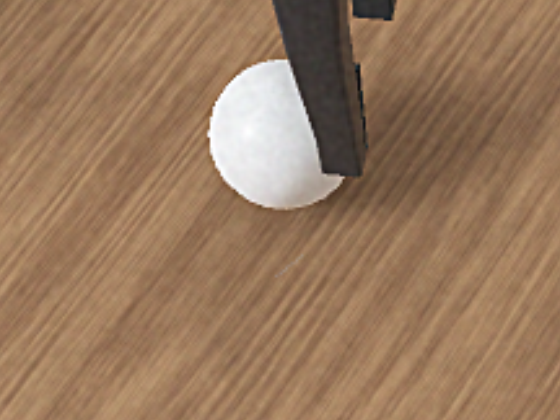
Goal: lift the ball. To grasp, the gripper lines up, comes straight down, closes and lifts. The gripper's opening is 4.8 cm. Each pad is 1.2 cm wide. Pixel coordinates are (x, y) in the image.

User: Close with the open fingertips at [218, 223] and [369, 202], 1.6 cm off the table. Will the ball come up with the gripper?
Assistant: No
